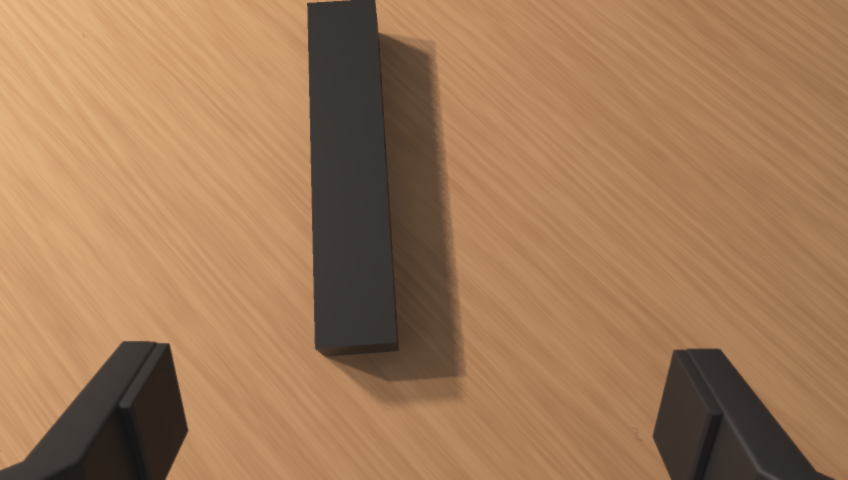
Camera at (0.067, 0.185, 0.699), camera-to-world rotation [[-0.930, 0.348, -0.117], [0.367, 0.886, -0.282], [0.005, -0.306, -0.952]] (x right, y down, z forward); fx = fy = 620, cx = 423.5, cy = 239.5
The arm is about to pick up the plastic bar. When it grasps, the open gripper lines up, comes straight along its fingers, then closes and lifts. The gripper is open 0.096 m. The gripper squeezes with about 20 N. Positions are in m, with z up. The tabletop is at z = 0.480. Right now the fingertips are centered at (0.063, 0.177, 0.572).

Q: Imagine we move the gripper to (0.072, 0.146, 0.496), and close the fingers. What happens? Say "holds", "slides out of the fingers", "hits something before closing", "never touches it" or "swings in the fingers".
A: holds

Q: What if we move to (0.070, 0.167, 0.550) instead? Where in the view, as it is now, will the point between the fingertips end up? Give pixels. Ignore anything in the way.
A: (379, 367)

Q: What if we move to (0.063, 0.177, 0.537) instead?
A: (420, 401)
